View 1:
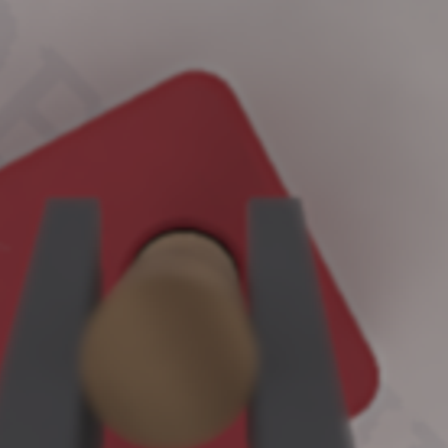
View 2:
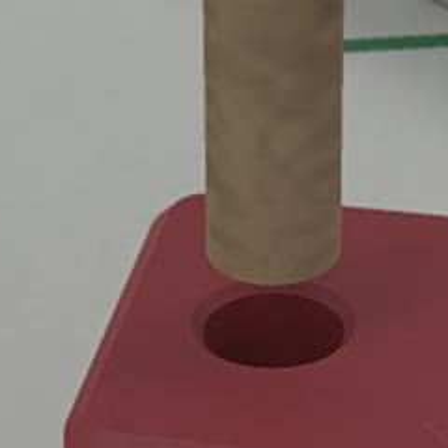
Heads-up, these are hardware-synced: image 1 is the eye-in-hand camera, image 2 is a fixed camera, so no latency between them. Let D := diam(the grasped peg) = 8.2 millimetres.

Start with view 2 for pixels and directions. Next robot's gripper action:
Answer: It's lined up and straight, so guide it straight in.
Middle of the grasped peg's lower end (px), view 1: [183, 287]
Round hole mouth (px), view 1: [184, 283]
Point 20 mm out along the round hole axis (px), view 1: [181, 297]
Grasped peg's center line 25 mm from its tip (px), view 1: [179, 307]
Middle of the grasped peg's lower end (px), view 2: [273, 249]
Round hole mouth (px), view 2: [273, 322]
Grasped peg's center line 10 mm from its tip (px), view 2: [273, 104]
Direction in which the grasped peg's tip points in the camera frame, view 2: [0.04, 0.77, 0.64]
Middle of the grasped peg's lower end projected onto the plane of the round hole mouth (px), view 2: [273, 321]
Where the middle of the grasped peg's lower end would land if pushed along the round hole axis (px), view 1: [184, 283]
